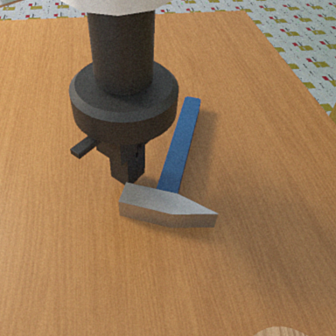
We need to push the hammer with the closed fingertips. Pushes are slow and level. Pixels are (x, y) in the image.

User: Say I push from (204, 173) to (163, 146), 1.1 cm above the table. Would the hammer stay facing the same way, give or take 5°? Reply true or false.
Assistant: false
